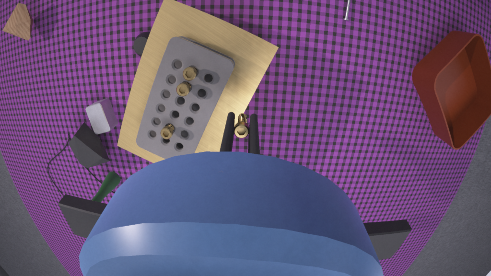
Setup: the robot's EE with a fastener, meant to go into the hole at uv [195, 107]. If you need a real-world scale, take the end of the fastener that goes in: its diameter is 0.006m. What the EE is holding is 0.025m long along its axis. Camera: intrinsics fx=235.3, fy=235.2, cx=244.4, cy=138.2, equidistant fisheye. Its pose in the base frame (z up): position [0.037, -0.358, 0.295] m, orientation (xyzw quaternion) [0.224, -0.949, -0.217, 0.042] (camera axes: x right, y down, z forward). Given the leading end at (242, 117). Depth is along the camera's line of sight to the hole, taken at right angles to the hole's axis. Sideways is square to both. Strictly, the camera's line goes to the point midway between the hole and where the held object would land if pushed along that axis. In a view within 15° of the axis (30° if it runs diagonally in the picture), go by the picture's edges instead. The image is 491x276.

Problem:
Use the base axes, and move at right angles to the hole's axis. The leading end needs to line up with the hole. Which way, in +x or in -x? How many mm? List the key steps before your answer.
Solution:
Move right ≈ -34.4 mm, along [-1.00, -0.08, 0.00]
Move away from the camera ≈ 10.2 mm, along [-0.08, 1.00, 0.00]
x: -34.4 × -1.0 + 10.2 × -0.08 = 33.6 mm
Answer: +x, 33.6 mm

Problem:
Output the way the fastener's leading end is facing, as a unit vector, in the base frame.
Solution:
[0.01, -0.01, -1.00]

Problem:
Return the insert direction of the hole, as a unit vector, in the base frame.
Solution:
[0.00, 0.00, -1.00]
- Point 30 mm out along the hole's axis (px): (185, 122)
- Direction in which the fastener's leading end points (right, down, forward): [0.02, -0.44, 0.90]
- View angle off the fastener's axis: 21 deg
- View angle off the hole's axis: 22 deg
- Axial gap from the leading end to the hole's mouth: 10.5 mm
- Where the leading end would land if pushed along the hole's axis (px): (242, 112)
